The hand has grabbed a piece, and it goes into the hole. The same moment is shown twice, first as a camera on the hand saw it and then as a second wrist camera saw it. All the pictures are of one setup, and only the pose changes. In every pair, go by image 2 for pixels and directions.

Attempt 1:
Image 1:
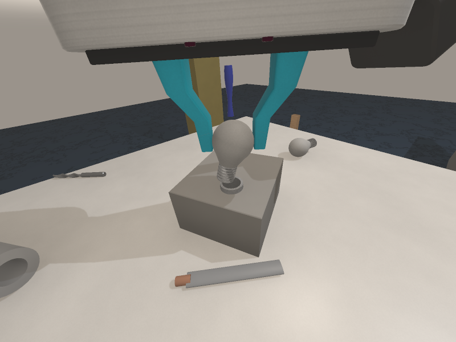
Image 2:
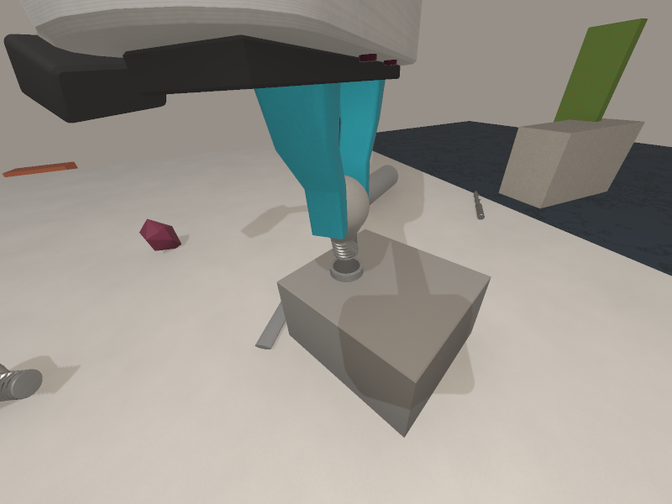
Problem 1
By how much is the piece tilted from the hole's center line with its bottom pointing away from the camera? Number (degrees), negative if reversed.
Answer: 12
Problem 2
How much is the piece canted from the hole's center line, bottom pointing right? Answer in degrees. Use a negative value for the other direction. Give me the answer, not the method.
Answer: 4
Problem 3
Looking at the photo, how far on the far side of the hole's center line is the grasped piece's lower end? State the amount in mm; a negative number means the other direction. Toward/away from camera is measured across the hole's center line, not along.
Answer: 4.7
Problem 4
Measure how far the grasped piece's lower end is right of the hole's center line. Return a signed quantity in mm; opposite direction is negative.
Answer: 0.2
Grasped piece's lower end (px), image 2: [346, 252]

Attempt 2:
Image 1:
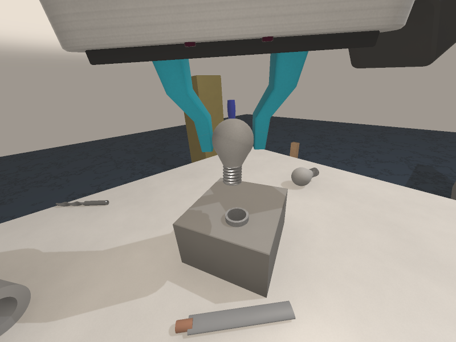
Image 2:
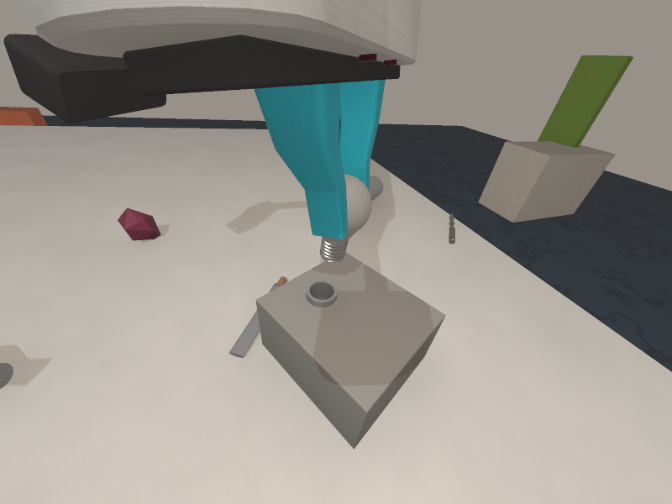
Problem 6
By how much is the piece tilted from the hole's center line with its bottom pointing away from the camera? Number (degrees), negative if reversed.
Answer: 5
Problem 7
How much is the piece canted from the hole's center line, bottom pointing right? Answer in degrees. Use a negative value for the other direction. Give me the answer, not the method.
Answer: -4
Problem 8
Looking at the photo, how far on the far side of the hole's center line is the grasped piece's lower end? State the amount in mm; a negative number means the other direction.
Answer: 1.1
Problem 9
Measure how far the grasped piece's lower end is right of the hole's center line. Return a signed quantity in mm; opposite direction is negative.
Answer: 4.2
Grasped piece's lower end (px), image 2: [332, 254]

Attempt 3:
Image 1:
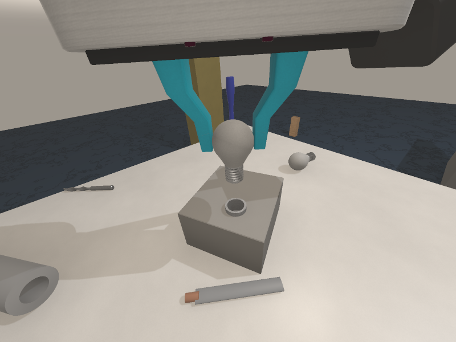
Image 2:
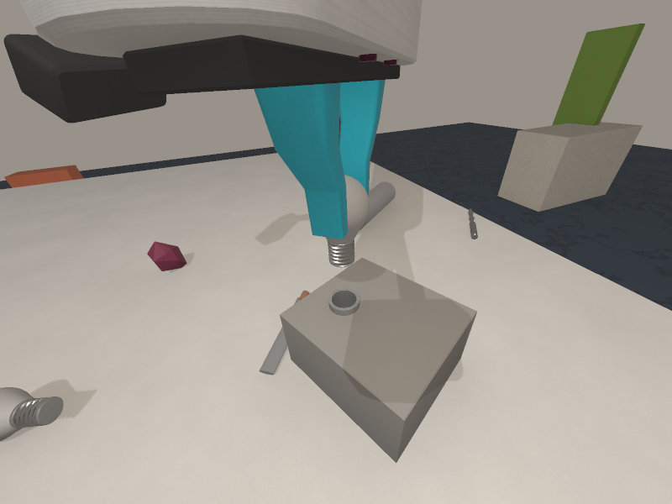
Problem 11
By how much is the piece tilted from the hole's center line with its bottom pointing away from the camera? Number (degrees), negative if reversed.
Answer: 0
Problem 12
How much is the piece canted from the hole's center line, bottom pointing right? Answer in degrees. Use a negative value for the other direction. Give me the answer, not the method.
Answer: 0
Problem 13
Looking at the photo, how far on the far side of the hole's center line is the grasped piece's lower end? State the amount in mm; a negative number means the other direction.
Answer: 0.0
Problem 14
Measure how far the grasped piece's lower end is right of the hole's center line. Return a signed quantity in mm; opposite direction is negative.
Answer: 0.0
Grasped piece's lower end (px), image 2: [341, 260]

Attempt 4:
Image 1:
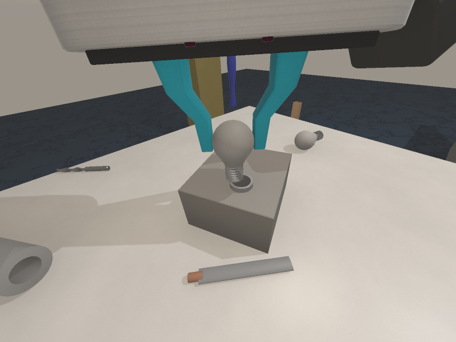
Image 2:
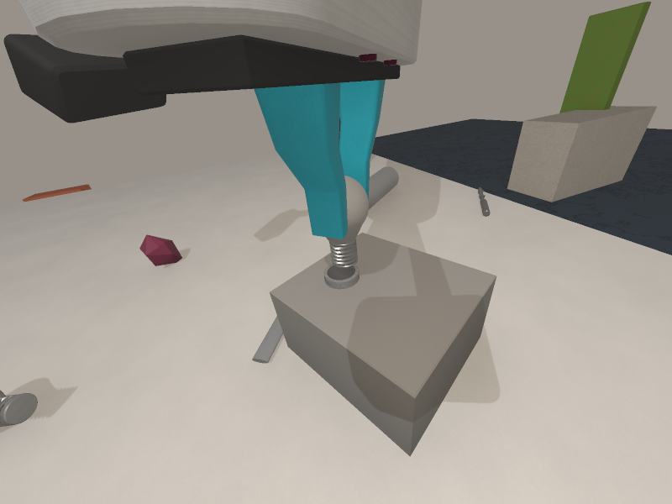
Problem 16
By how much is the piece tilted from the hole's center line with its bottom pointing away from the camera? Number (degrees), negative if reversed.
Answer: 0
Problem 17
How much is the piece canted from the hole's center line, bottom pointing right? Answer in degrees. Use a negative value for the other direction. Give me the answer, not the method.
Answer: 0
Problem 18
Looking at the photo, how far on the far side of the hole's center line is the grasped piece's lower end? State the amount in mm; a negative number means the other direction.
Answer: 4.5
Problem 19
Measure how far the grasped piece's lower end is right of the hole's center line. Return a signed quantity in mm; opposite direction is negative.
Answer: 2.8
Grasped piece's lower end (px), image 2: [345, 260]

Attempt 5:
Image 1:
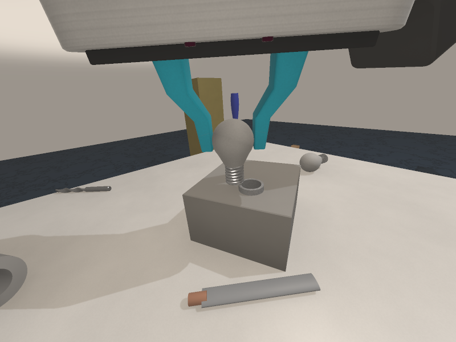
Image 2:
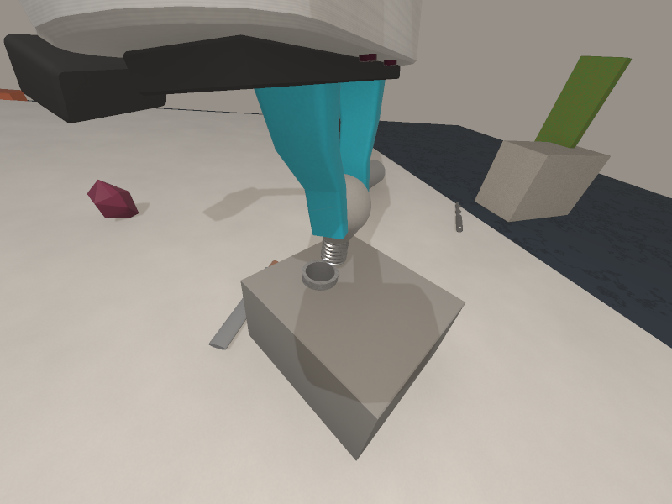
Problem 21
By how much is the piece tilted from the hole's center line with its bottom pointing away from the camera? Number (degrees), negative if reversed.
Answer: 0
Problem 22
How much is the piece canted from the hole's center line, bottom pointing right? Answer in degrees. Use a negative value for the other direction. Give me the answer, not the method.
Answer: 0
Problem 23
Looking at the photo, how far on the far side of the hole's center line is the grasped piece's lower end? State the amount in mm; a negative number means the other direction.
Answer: 10.4
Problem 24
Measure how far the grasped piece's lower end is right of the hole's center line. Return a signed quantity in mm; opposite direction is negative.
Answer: 6.0
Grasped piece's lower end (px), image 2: [333, 257]
